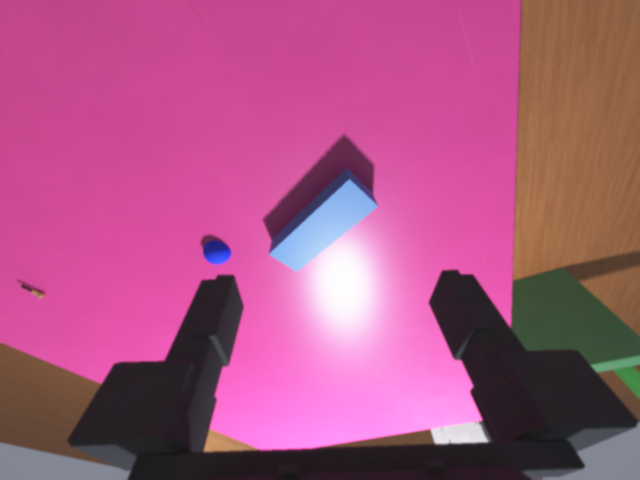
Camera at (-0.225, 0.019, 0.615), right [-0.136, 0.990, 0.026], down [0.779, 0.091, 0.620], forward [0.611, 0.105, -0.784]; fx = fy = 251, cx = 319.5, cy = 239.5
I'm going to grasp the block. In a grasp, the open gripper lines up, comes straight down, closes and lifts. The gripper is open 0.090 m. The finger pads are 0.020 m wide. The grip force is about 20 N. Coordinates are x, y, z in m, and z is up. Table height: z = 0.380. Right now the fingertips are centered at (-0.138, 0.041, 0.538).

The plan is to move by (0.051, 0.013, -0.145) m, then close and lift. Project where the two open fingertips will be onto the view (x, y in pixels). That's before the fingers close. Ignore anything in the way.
(287, 216) and (372, 214)

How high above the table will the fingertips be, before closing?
0.013 m

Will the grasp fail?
No
